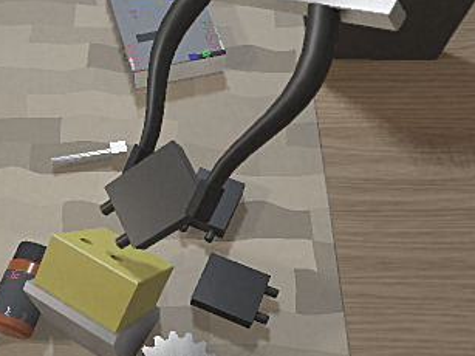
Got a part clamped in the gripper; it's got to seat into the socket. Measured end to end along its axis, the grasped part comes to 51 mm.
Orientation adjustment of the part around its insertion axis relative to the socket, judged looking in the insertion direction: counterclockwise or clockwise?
counterclockwise
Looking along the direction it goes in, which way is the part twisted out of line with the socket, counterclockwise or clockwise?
It's twisted 11° clockwise out of line.
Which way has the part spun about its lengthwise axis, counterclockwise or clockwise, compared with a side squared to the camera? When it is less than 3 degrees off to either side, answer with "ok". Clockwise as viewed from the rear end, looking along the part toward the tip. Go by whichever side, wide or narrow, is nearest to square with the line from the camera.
clockwise
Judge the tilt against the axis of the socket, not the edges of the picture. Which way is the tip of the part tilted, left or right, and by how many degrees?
Left, 31 degrees
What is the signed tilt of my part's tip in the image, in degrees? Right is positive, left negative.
-31°
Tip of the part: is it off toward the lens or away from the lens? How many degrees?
Away from the lens, 12°
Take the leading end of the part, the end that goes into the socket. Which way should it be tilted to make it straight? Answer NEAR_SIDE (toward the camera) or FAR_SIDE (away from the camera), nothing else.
NEAR_SIDE
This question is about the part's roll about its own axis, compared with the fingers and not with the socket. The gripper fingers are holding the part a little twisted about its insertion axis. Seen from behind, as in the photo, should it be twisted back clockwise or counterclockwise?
Clockwise
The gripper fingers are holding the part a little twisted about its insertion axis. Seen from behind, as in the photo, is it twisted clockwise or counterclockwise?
Counterclockwise
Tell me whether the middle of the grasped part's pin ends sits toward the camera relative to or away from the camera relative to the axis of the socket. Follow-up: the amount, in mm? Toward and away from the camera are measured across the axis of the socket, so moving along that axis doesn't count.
Unclear from this view: probably between 12.0 mm toward and 0.0 mm. I'd look again from closer, or from another side.
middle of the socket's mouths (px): (101,249)
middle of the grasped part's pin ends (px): (110,227)
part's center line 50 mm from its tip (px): (192,174)
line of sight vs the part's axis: 68 degrees
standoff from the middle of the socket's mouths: 13.8 mm
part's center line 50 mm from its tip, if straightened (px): (150,135)
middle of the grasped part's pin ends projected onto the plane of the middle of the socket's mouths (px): (100,251)
